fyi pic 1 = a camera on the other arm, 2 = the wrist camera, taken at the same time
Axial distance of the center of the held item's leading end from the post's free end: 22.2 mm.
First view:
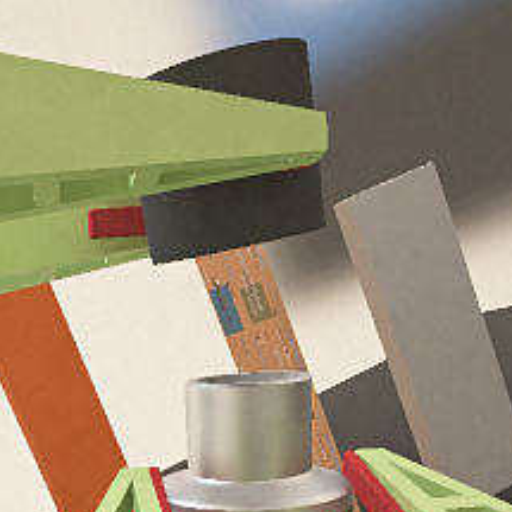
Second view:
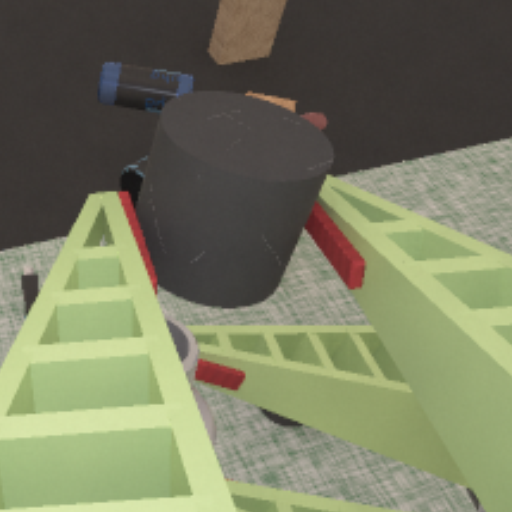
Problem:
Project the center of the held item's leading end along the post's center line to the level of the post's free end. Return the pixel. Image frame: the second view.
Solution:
(183, 351)

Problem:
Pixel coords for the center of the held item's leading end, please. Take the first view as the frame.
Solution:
(236, 246)

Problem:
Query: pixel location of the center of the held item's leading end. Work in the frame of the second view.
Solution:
(202, 255)

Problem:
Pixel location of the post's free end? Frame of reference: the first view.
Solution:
(246, 377)

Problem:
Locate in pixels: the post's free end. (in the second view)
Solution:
(143, 339)

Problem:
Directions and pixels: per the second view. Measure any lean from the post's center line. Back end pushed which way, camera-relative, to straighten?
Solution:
Away from the camera.

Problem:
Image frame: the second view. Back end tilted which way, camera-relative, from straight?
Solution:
Toward the camera.

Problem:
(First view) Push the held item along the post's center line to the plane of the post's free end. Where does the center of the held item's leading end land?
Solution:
(239, 382)

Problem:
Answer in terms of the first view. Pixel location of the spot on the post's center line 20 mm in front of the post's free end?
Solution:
(244, 262)

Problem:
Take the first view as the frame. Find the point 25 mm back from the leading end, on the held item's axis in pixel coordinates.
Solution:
(212, 79)

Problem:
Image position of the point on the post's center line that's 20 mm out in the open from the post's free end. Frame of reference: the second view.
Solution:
(158, 254)

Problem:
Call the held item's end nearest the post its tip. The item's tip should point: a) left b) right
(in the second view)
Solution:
b

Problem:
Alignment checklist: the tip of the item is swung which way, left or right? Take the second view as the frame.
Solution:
left

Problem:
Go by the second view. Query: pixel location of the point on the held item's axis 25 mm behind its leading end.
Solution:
(243, 137)

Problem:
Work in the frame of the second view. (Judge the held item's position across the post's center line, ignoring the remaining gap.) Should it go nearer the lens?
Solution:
No
